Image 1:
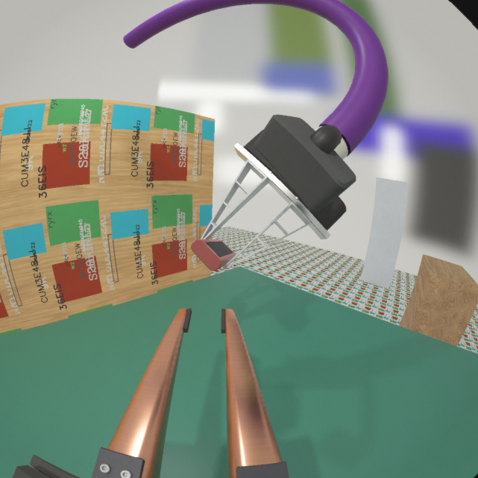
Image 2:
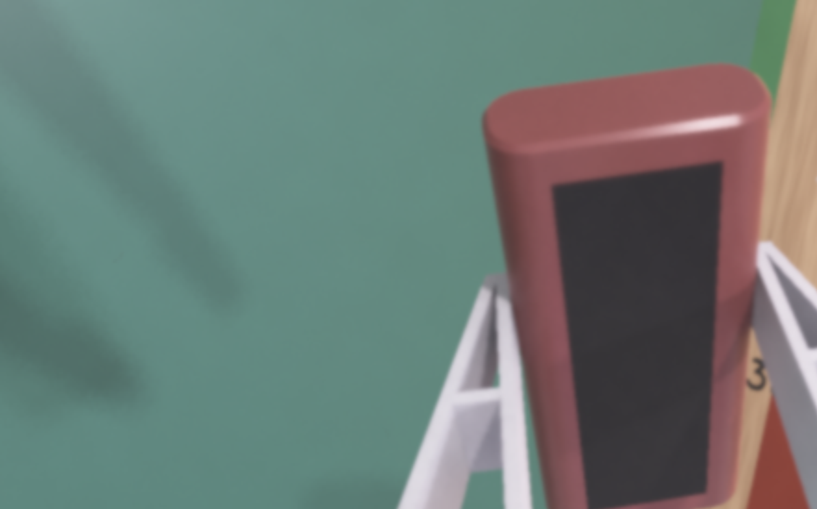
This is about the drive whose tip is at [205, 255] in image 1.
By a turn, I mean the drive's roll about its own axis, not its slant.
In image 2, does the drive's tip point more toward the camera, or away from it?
toward
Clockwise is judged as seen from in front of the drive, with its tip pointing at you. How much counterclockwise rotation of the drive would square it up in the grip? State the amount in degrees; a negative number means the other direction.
-2
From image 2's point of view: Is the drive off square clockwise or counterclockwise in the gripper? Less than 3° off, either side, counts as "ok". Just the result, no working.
ok
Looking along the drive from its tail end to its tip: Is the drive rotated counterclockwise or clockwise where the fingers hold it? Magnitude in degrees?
2° clockwise
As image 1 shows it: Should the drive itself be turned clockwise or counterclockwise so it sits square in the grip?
clockwise
